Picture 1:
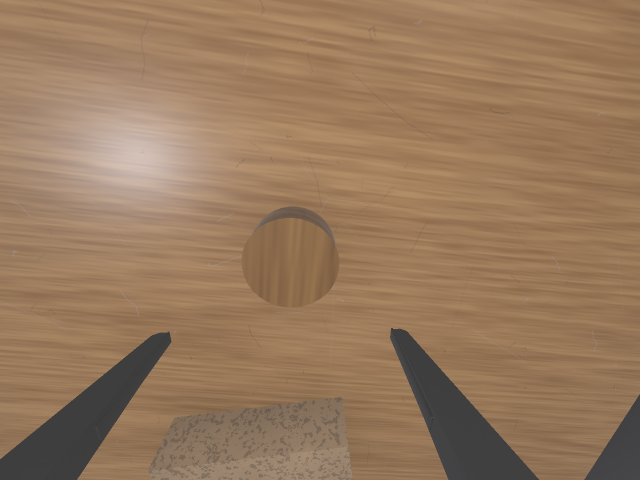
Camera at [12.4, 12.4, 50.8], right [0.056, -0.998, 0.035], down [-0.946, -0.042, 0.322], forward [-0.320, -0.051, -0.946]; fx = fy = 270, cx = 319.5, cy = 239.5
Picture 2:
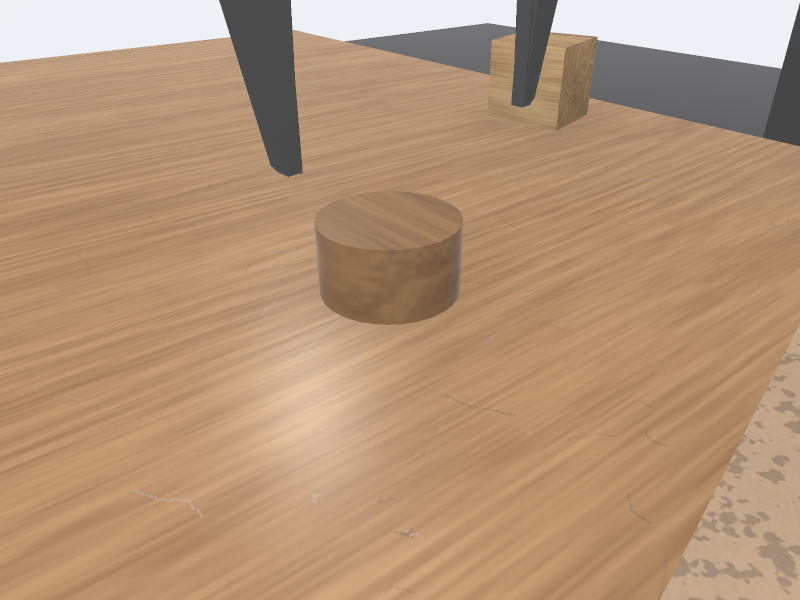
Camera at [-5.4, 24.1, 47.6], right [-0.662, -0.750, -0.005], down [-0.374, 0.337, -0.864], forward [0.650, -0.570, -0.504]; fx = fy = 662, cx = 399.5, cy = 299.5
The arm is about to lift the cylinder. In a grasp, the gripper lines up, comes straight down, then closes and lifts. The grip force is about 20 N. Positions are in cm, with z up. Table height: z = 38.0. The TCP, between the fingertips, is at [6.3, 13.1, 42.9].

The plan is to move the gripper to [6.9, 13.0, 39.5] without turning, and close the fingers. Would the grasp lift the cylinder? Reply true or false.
true

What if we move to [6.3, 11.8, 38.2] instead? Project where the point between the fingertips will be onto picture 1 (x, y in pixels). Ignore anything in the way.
[316, 275]

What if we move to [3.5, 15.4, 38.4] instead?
[246, 321]
